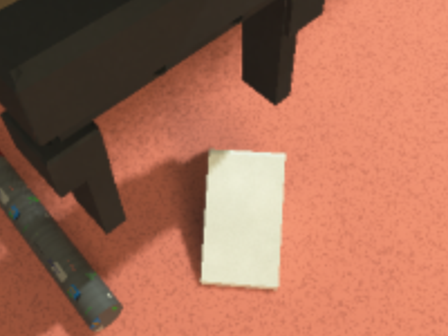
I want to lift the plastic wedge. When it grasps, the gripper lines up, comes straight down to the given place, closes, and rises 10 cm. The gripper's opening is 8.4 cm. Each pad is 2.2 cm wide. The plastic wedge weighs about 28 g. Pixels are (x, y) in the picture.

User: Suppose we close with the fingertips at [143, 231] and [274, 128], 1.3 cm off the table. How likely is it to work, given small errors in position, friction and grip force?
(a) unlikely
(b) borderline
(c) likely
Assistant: a
